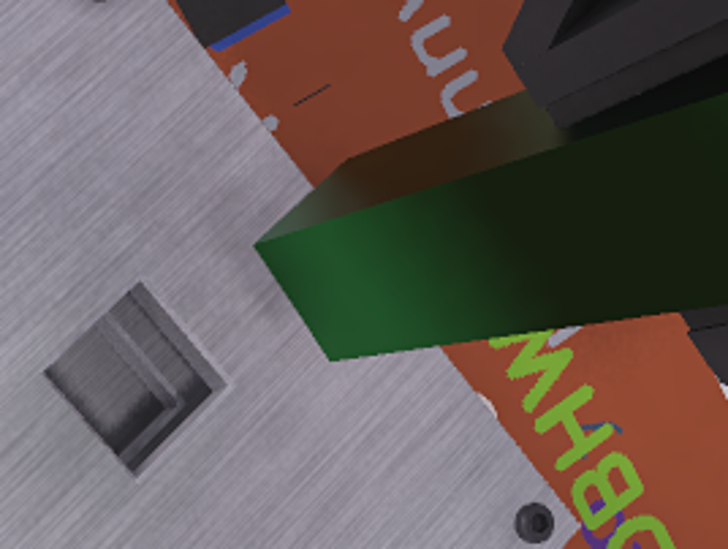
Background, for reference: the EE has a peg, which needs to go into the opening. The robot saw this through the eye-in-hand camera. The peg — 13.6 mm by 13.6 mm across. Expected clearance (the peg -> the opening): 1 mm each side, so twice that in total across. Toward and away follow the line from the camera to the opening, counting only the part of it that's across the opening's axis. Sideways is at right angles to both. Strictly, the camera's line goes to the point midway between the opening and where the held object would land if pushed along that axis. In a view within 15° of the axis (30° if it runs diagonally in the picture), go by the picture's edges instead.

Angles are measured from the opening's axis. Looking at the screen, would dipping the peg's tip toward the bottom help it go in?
Yes

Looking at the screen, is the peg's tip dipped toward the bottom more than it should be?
No

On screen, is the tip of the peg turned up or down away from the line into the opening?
up

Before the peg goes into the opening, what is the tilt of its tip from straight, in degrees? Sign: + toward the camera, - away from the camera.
+3°

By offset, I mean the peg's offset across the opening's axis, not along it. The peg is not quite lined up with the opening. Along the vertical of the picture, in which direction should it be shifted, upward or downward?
Downward

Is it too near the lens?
No
